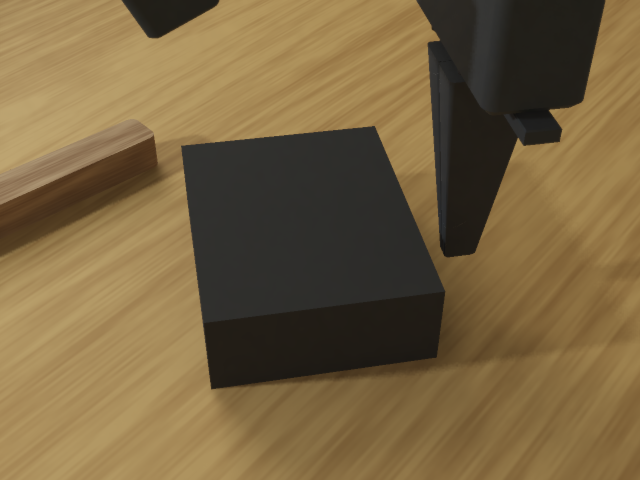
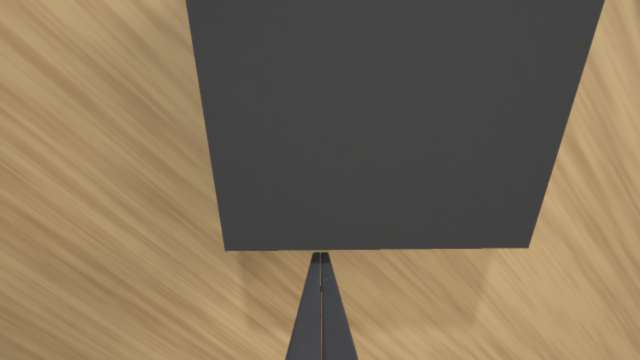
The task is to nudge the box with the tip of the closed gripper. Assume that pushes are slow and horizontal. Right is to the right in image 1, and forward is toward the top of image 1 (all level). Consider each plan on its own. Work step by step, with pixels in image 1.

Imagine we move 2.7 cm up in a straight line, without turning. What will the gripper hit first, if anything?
Path of the gripper's tip: [457, 251] to [463, 205]
Height above the table: 2.4 cm to 5.1 cm
Nothing is in the way.
Answer: Nothing

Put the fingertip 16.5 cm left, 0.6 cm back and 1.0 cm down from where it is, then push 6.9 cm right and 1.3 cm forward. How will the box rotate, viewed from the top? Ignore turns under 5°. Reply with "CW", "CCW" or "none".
Center of mass: [300, 244]
Path: [94, 274] to [248, 255]
Looking along the push, its line passes 0.2 cm left of the center of mass.
That leaves almost no lever to turn it.
Answer: none

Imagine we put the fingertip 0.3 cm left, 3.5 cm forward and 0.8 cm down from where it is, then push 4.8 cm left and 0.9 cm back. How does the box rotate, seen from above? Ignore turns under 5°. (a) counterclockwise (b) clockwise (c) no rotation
Center of mass: [300, 244]
Path: [440, 216] to [341, 228]
Looking along the push, its line passes 1.2 cm right of the center of mass.
Pushing on the right turns it counterclockwise.
Answer: a
